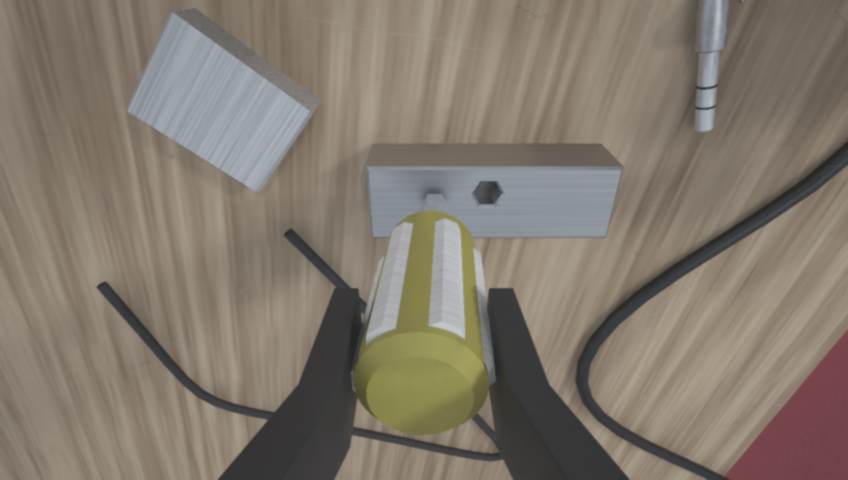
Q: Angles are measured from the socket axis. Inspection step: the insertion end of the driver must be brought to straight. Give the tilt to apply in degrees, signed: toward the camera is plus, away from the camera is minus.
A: 5°
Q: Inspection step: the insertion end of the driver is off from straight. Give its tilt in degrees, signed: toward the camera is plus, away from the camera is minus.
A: -5°
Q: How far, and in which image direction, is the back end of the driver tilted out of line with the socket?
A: 2° to the left
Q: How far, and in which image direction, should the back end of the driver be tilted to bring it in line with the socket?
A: 2° to the right
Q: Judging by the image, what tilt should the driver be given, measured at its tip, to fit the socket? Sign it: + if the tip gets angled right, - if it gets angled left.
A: -2°
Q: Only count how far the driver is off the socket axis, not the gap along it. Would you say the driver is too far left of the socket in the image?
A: Yes
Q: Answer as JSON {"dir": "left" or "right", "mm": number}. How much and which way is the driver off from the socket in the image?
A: {"dir": "left", "mm": 19.6}
